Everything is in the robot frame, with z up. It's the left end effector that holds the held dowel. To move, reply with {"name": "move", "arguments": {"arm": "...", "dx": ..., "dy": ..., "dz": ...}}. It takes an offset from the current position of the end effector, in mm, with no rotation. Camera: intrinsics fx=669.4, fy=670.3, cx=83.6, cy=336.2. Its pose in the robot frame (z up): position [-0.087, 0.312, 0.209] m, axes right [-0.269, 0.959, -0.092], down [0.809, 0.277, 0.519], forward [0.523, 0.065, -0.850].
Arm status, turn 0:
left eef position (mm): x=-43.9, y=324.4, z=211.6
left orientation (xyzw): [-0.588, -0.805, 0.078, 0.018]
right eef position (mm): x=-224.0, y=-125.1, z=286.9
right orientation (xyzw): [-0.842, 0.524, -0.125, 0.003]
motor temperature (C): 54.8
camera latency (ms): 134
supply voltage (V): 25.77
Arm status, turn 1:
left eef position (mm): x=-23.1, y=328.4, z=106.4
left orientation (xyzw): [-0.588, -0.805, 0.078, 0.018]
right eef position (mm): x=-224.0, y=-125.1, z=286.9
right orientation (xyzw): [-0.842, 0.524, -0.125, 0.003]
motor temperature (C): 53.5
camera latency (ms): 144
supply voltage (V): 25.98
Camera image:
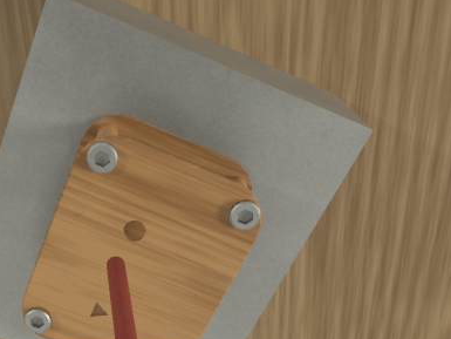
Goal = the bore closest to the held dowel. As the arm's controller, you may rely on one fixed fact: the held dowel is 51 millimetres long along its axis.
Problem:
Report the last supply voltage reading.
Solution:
25.98 V

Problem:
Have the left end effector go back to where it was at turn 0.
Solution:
{"name": "move", "arguments": {"arm": "left", "dx": -20.8, "dy": -4.0, "dz": 105.2}}

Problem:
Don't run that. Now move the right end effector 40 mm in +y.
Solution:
{"name": "move", "arguments": {"arm": "right", "dx": 0.0, "dy": 40.0, "dz": 0.0}}
